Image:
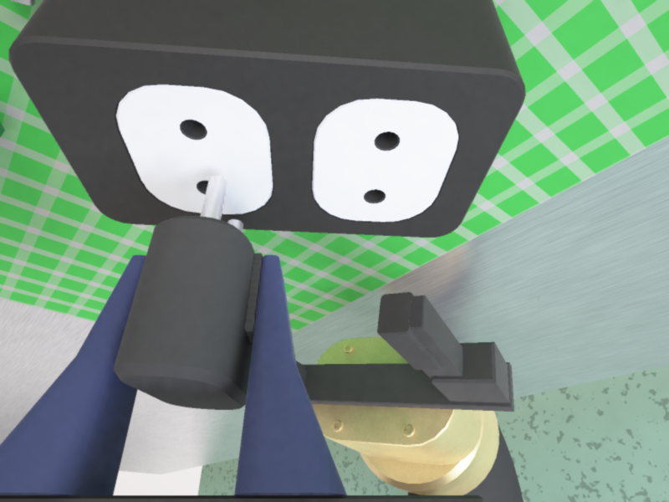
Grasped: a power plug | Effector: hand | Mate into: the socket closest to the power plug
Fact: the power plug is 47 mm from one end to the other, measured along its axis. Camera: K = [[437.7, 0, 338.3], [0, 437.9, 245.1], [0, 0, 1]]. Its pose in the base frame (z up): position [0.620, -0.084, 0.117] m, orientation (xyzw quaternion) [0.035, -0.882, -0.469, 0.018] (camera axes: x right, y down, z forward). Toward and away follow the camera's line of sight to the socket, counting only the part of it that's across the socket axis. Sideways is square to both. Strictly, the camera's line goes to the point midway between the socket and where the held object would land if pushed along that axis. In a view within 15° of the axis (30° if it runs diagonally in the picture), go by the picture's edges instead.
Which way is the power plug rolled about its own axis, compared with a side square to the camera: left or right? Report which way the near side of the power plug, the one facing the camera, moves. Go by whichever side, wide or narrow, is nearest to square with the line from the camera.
Left
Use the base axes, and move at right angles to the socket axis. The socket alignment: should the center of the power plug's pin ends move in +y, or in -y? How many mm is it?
12.0 mm -y
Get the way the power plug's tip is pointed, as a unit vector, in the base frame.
[-0.04, -0.09, -0.99]
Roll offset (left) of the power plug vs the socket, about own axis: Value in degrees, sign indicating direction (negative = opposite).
4
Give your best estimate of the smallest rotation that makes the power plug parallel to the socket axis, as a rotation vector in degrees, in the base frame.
[5, -2, 0]
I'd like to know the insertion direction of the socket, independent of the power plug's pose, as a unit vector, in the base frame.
[0.00, 0.00, -1.00]
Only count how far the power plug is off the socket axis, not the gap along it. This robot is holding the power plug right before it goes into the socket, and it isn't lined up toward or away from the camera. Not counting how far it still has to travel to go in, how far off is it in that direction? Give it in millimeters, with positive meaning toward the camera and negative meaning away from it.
-10.1 mm
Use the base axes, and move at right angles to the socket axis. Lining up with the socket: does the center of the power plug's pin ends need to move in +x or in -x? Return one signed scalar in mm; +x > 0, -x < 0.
5.0
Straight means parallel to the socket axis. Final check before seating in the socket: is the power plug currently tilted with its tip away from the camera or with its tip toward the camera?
It is tilted with its tip 6° toward the camera.
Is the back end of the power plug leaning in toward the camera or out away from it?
away
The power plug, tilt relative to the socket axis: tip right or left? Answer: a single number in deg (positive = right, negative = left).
1
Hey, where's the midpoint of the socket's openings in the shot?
(201, 161)
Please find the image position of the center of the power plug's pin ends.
(228, 202)
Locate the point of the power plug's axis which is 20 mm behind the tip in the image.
(213, 273)
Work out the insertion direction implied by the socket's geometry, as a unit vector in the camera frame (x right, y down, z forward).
[0.00, -0.83, 0.56]
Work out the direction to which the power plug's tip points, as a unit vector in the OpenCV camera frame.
[0.05, -0.88, 0.48]
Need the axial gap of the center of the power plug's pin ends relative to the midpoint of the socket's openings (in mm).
2.4
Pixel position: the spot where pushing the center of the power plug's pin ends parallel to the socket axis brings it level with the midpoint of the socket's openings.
(229, 195)
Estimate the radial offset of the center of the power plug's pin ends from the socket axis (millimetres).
13.0
